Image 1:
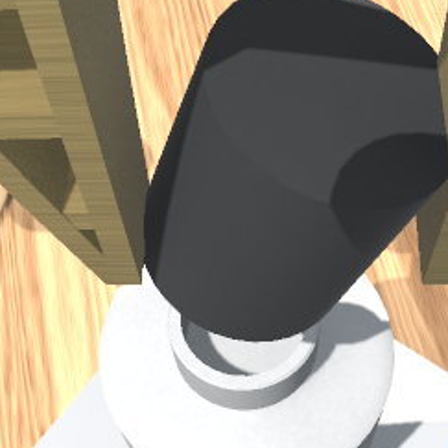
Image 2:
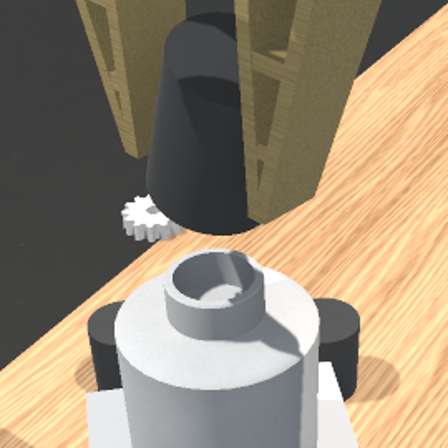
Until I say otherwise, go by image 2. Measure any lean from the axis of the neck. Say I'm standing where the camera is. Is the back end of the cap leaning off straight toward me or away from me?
Toward
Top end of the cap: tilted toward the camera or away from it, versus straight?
Toward
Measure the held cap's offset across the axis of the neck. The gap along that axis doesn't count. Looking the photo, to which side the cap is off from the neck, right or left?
Right
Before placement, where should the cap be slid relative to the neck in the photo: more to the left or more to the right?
It should be slid more to the left.
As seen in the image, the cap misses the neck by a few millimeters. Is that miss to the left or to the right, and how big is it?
To the right, 0.7 mm
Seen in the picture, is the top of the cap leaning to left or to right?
right
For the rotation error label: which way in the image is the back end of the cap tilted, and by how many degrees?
Right, 12°
